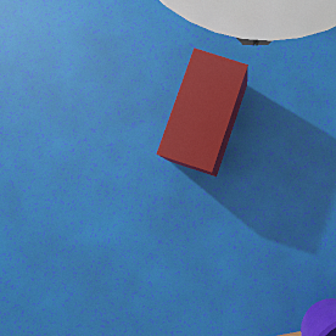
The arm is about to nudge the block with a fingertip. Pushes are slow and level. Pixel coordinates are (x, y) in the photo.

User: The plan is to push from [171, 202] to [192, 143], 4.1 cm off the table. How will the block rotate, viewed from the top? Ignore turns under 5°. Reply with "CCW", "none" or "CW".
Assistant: none
